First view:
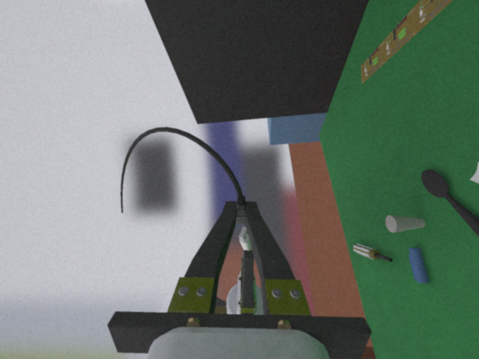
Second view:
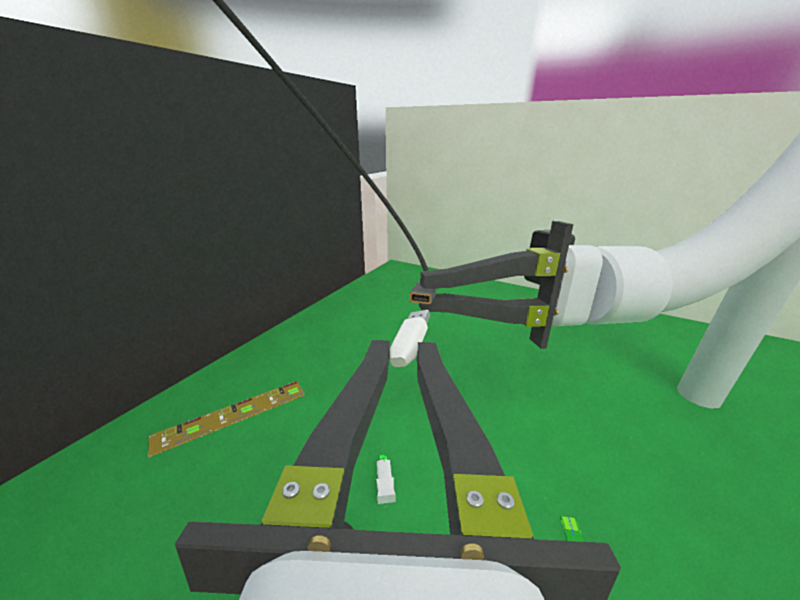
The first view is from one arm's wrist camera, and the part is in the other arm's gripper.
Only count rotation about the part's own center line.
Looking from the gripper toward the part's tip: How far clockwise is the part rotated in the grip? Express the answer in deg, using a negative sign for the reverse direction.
-23
